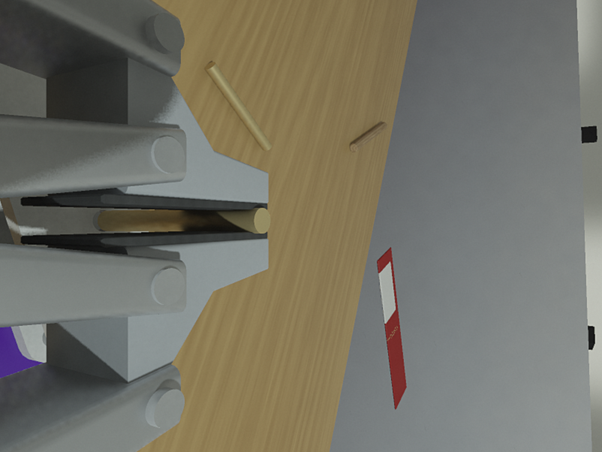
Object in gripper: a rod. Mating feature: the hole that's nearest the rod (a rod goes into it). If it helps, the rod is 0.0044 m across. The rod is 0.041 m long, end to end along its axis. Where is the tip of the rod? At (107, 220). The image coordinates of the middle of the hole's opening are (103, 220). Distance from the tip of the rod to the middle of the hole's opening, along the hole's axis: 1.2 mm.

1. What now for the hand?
It's lined up and straight, so push it straight in.
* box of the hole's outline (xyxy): [92, 210, 113, 231]
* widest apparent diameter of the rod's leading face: 21 px
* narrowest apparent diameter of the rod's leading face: 20 px
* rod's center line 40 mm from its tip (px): (259, 220)
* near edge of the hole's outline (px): (92, 220)
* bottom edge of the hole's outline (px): (103, 231)
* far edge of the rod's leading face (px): (117, 220)
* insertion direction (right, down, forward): [-0.91, 0.00, 0.42]
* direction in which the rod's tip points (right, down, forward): [-0.91, 0.00, 0.43]
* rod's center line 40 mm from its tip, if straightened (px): (259, 220)
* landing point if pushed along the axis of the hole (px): (103, 220)
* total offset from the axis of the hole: 0.1 mm
